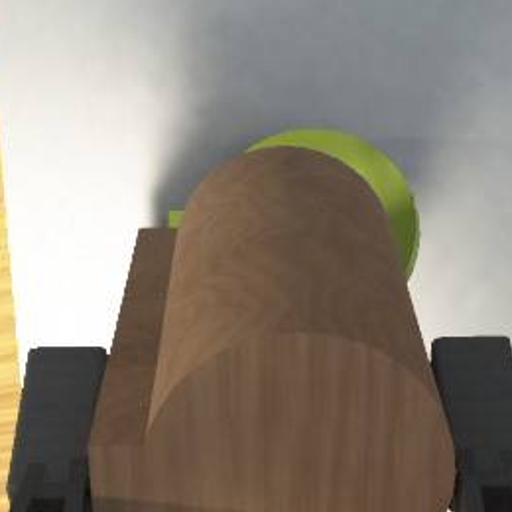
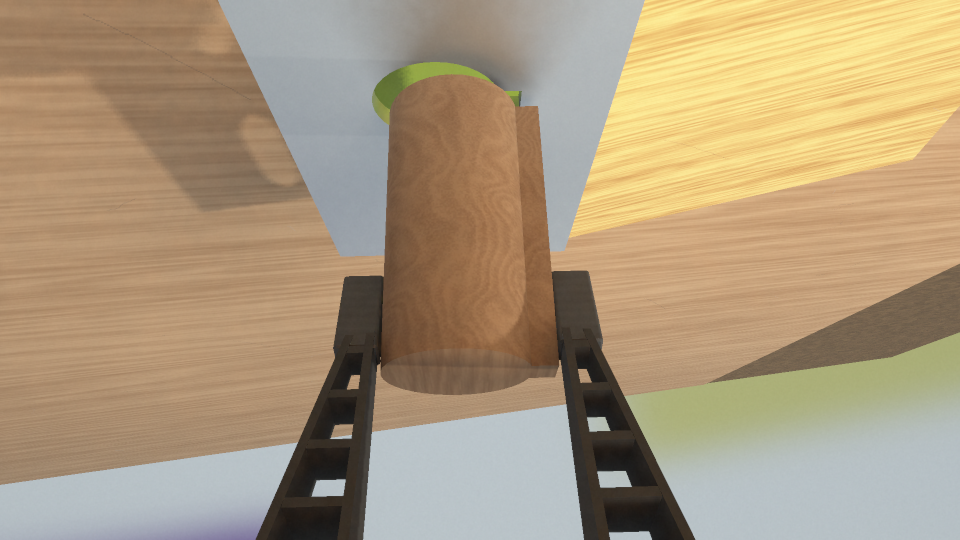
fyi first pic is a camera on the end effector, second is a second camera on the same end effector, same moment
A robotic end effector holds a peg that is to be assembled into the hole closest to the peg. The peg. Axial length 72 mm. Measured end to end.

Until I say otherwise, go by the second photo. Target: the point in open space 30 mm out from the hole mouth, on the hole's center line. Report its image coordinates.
(437, 200)
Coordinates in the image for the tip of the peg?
(453, 118)
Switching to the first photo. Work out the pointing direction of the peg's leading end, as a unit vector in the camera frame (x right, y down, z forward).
[-0.03, -0.40, 0.91]
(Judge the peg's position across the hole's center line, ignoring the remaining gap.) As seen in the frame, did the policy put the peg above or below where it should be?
Below
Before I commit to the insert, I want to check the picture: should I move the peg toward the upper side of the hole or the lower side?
Move it toward the upper side in the picture.
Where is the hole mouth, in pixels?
(311, 237)
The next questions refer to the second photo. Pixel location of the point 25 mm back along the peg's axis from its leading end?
(454, 196)
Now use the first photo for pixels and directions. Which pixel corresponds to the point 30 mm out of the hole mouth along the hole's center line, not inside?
(319, 290)
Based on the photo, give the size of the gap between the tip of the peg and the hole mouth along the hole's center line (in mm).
5
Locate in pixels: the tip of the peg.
(284, 251)
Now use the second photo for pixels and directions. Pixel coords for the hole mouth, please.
(436, 103)
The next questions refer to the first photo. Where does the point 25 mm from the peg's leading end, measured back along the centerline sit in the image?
(288, 311)
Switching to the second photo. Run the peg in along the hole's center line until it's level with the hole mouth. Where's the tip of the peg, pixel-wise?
(453, 101)
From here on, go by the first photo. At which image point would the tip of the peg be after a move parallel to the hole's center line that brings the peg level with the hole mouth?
(283, 242)
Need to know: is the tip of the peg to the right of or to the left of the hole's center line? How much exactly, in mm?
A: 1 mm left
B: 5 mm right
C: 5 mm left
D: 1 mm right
C
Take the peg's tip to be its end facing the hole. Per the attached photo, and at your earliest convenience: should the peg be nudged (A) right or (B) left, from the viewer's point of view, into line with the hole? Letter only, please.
A
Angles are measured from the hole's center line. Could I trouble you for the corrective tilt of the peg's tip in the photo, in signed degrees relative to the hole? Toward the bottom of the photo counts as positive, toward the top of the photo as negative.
+5°
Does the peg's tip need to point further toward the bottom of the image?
Yes
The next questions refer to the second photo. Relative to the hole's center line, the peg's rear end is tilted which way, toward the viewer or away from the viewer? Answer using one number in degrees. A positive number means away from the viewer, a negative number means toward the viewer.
-5
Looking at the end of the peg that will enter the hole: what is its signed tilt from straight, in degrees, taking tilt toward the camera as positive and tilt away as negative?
-5°
